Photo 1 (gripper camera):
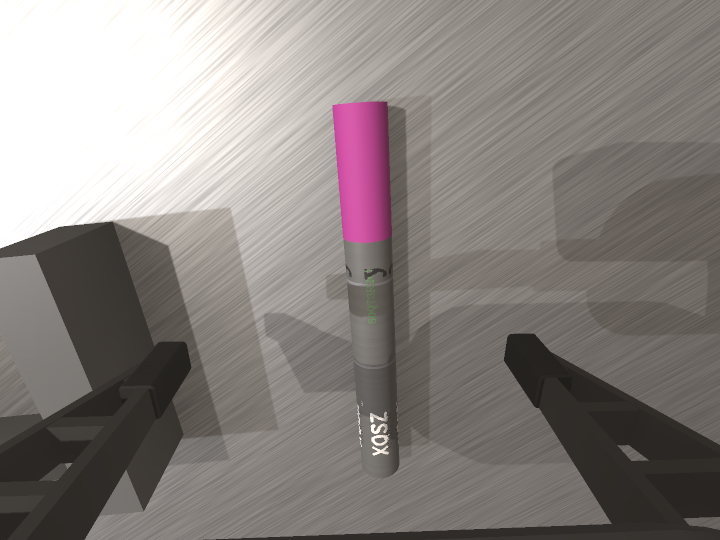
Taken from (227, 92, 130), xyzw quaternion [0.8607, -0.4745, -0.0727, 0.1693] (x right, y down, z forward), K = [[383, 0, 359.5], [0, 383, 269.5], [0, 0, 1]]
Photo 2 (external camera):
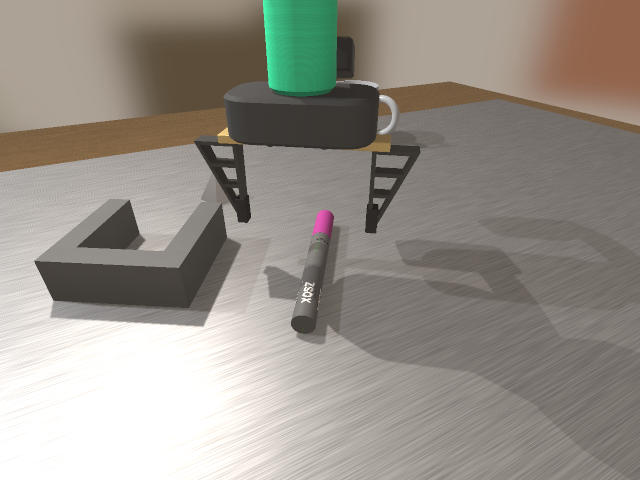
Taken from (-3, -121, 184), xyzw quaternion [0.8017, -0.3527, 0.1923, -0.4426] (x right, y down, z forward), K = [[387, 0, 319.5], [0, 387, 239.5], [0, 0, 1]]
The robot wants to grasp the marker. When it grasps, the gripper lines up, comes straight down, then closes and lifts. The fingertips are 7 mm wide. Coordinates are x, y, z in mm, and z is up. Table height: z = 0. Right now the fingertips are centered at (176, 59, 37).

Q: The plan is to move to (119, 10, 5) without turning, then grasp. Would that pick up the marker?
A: Yes
